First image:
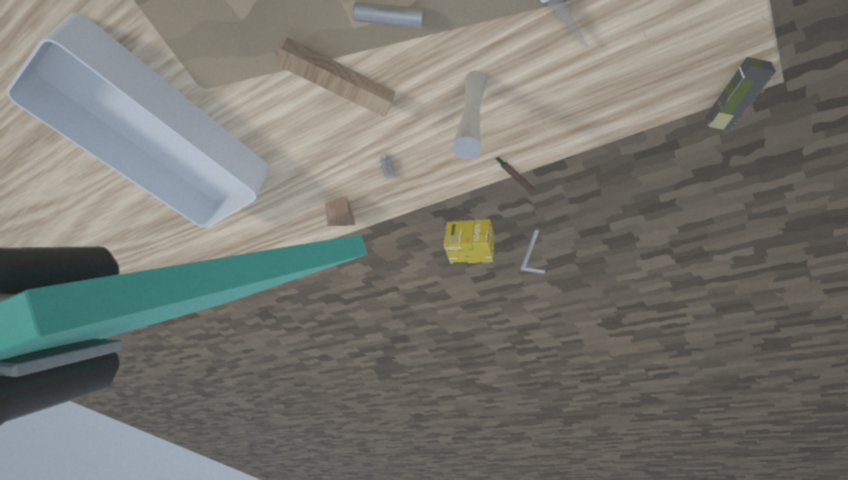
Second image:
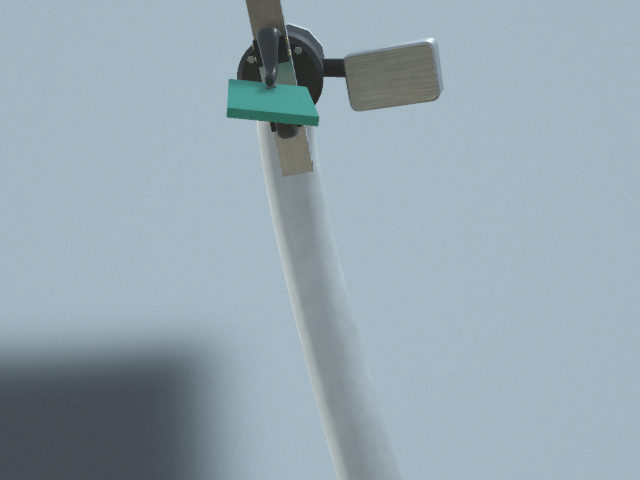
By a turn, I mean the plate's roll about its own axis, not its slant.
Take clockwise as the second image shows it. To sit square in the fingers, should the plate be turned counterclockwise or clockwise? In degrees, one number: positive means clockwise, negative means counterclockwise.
-18
